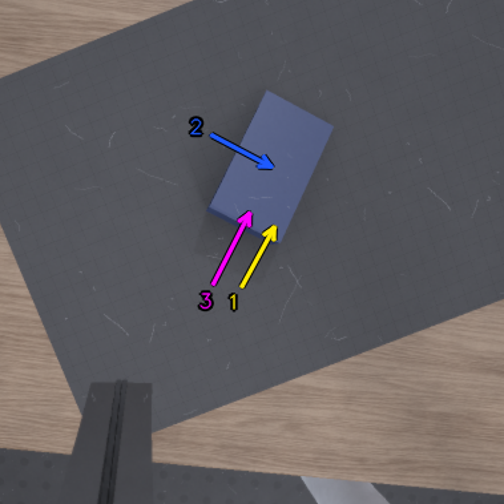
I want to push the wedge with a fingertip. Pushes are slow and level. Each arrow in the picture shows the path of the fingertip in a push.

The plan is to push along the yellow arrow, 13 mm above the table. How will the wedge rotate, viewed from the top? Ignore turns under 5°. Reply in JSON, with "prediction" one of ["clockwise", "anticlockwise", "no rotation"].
{"prediction": "anticlockwise"}
